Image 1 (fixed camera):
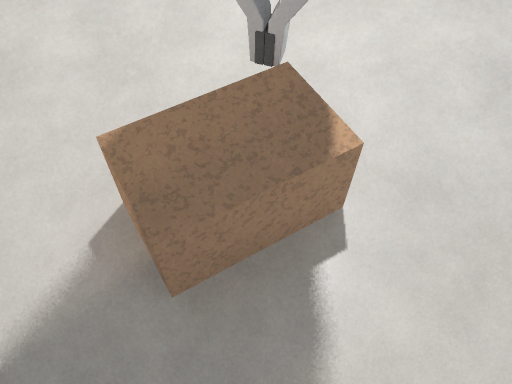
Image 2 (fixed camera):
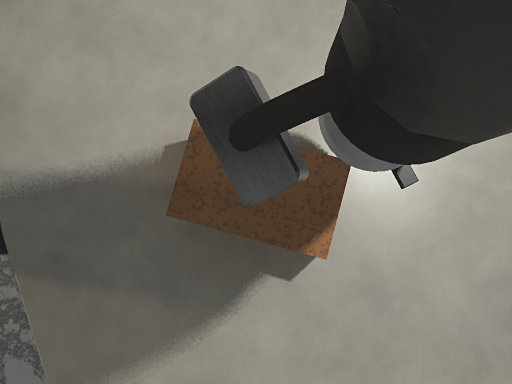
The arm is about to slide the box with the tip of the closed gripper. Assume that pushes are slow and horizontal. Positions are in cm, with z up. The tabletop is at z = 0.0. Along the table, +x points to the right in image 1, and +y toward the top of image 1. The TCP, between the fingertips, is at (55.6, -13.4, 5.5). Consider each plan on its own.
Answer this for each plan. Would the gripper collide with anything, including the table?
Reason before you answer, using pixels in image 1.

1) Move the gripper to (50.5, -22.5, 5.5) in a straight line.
Path of the gripper's tip: (267, 55) to (166, 178)
Height above the table: 5.5 cm to 5.5 cm
After 0.7 cm, a finger hits the box at (273, 67).
Answer: Yes

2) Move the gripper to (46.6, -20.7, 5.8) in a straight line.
Path of the gripper's tip: (267, 55) to (91, 144)
Height above the table: 5.5 cm to 5.8 cm
After 2.5 cm, a finger hits the box at (244, 78).
Answer: Yes
